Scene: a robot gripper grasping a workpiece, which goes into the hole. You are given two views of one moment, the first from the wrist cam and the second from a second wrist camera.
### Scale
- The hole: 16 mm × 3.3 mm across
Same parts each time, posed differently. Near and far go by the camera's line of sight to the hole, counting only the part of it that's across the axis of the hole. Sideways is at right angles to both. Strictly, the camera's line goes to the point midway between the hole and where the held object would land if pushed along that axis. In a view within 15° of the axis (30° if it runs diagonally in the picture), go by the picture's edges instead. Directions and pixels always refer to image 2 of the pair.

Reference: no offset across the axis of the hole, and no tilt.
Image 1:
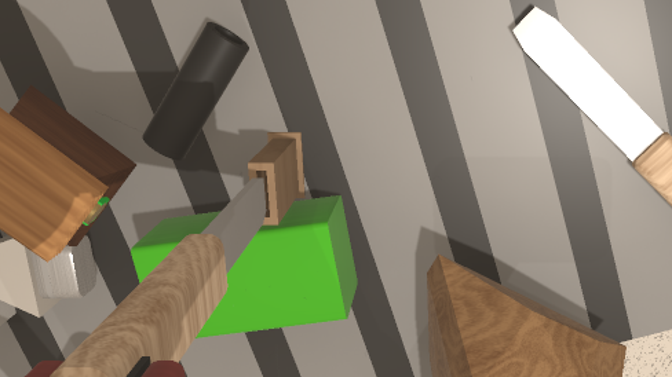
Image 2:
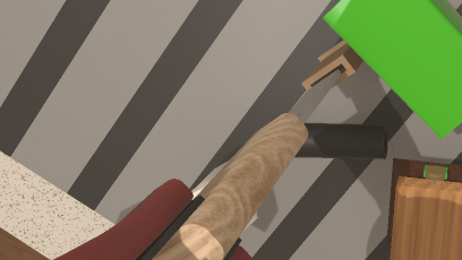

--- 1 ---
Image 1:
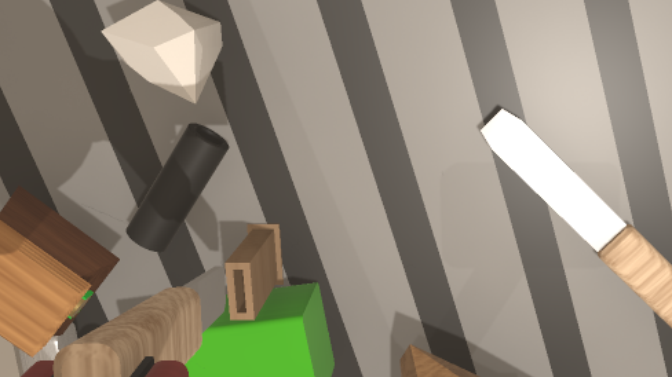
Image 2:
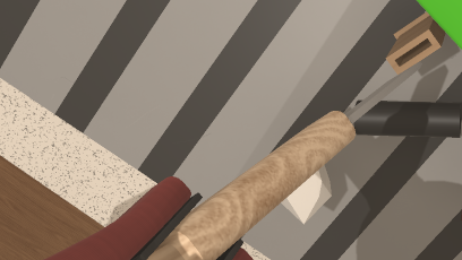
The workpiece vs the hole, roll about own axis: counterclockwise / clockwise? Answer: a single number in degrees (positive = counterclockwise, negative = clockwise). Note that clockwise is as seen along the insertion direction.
0
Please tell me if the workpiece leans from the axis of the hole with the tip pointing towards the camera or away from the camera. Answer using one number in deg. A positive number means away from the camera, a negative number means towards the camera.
-8
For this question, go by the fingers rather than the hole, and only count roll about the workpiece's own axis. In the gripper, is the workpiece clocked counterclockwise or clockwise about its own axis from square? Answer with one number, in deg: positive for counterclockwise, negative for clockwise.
+1
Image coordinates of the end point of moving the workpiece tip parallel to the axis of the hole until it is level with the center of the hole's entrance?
[412, 66]

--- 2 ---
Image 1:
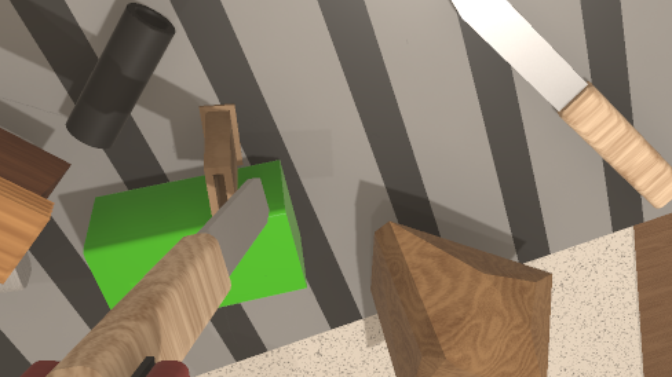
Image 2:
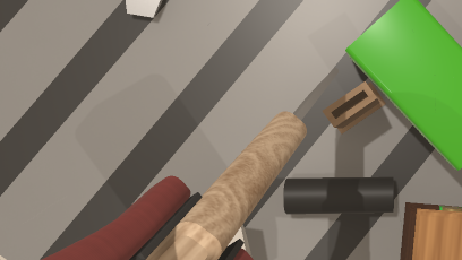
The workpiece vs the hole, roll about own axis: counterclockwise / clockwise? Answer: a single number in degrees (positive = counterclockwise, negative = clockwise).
+11
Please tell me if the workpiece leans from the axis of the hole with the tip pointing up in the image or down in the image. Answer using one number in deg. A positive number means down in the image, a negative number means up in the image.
-20
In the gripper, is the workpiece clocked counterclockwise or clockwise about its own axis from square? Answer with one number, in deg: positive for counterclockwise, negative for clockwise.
+11
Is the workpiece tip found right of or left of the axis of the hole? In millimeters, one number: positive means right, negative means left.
-8.2
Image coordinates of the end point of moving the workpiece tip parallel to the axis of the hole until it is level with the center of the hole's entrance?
[329, 78]

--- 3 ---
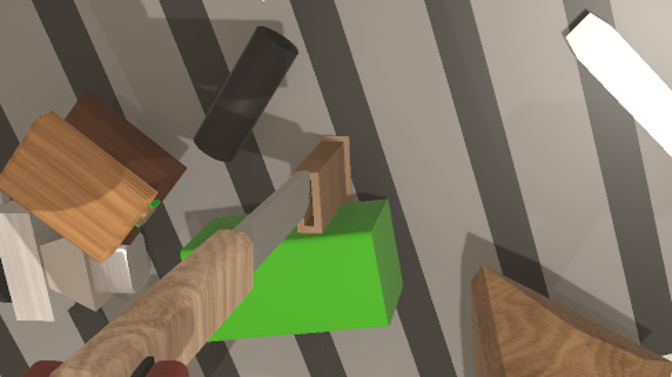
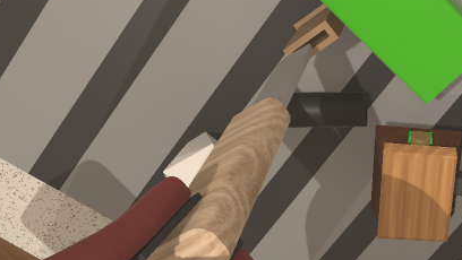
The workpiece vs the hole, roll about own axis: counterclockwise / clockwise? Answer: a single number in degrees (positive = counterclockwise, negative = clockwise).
-5
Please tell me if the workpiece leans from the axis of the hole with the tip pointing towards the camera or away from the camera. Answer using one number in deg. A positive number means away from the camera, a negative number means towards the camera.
-2
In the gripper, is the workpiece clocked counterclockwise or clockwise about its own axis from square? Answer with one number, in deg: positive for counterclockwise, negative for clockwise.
-5
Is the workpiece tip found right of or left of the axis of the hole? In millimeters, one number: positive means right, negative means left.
-2.6
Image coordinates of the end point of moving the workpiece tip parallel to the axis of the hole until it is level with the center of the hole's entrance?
[298, 51]
